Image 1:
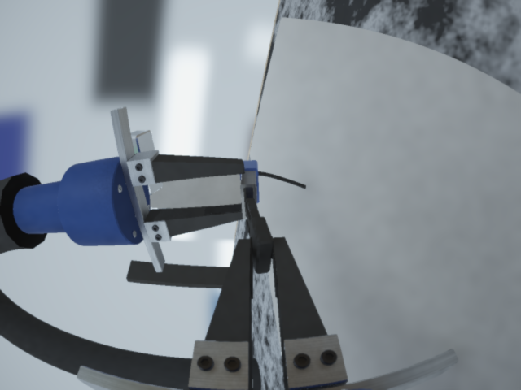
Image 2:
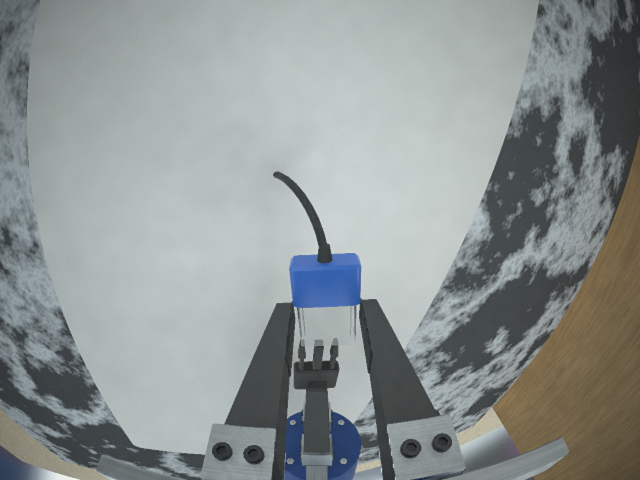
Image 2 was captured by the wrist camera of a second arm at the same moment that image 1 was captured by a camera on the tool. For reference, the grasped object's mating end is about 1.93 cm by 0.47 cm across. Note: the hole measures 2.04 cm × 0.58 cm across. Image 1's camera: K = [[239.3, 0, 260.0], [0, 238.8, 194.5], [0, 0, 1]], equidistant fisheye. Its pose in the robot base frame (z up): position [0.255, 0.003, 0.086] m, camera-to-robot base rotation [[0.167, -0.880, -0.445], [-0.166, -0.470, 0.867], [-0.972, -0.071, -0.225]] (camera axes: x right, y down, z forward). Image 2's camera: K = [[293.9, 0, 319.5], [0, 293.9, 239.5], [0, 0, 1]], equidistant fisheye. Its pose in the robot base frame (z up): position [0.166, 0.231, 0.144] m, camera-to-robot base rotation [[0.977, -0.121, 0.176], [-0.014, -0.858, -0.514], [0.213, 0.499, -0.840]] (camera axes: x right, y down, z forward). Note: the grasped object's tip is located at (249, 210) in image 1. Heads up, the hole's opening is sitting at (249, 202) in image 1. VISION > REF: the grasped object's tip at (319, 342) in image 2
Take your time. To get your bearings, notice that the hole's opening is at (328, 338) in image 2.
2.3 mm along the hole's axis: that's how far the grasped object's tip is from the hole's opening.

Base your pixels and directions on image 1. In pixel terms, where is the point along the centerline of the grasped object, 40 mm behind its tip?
(264, 259)
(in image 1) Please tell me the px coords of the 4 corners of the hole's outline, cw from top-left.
(243, 187), (253, 187), (254, 216), (245, 217)
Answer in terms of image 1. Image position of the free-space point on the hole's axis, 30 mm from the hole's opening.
(248, 231)
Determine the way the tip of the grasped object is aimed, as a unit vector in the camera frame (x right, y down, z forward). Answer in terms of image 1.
[-0.21, -0.54, 0.82]
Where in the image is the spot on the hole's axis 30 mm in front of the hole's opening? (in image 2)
(329, 380)
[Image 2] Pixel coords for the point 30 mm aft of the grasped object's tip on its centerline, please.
(315, 375)
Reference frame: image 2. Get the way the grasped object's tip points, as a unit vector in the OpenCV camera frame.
[0.07, -0.83, -0.55]
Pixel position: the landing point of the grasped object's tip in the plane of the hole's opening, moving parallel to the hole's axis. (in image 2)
(319, 339)
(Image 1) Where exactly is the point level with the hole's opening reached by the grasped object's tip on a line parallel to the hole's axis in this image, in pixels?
(249, 208)
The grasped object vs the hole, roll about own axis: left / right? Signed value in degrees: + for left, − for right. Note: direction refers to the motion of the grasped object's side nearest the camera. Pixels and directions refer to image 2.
-5
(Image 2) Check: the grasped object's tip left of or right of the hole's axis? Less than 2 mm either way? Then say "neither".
left
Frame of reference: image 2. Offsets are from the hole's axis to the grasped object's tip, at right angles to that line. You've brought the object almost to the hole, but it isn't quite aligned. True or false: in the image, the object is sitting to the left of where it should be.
True
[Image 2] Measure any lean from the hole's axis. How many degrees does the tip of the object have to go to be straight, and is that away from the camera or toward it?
11°, away from the camera
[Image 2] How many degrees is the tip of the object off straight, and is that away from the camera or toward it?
11°, toward the camera
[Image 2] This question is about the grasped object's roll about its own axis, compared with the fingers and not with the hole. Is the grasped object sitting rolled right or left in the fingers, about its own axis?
right
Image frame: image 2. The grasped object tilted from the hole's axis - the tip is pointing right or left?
right
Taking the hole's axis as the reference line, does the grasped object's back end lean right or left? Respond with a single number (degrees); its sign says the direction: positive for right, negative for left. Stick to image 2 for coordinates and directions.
-6
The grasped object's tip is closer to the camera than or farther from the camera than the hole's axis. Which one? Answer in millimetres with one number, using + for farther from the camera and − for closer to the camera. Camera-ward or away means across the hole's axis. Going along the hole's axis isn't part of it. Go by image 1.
4
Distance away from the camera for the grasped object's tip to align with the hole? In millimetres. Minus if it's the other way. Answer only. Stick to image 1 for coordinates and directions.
-4
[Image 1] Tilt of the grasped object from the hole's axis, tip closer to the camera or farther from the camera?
closer
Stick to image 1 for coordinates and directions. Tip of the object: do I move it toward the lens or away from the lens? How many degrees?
Away from the lens, 6°
